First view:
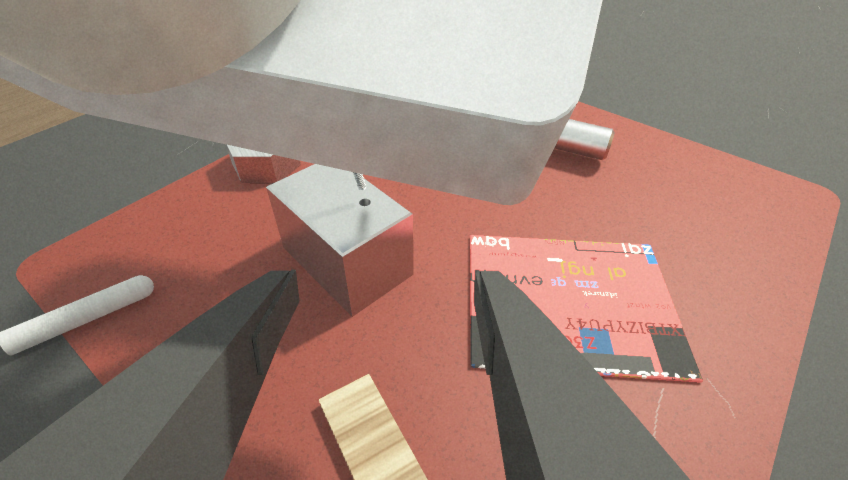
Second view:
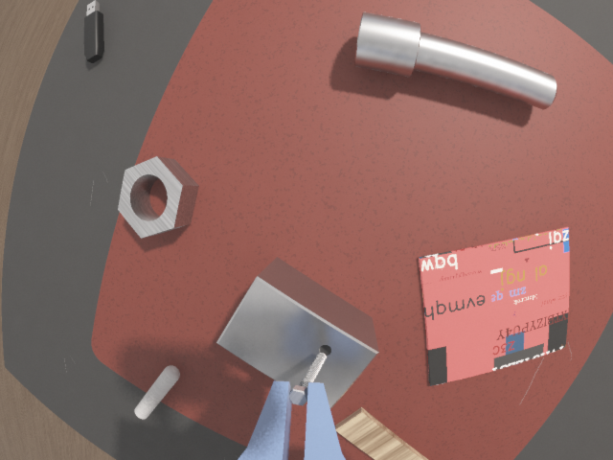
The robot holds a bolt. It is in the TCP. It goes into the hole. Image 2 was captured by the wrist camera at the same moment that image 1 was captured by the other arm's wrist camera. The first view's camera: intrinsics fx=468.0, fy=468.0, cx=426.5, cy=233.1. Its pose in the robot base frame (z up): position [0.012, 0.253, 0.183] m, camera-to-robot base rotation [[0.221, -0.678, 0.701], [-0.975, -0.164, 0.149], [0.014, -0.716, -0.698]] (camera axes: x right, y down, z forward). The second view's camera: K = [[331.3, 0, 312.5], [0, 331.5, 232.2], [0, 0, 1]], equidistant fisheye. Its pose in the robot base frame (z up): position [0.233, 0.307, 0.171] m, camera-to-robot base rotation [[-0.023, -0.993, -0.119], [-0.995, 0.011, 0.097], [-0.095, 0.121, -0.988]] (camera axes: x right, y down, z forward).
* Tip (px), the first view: x=362, y=188
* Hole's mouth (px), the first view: x=364, y=202
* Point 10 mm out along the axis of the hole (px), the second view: x=323, y=361
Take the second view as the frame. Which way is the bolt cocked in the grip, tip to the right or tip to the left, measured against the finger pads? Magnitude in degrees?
Right, 14°
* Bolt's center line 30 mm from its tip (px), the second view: x=298, y=396
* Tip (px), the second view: x=321, y=356
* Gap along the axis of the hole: 7.5 mm
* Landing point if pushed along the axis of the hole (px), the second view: x=323, y=348
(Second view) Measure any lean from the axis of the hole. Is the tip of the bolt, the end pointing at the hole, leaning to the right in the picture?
Yes
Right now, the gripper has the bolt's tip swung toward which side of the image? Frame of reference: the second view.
Right
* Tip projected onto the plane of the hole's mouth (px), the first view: x=363, y=200
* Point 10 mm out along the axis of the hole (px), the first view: x=363, y=185
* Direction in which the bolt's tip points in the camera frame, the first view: [0.16, 0.74, 0.65]
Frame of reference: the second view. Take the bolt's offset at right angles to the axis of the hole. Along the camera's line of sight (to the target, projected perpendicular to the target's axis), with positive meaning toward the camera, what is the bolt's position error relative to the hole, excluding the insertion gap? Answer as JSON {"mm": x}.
{"mm": 0.8}
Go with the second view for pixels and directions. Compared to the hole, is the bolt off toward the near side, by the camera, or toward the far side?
Toward the near side, 0.8 mm.
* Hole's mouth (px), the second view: x=325, y=350
